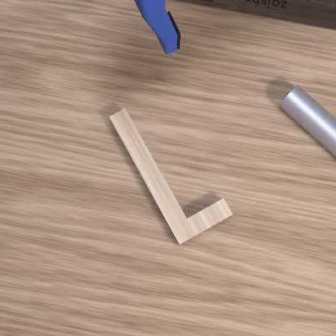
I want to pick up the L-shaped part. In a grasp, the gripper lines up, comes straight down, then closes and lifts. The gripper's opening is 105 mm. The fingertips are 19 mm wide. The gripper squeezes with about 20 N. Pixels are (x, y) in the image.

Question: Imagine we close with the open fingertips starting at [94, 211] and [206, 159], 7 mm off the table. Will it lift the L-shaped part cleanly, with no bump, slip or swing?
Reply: Yes.
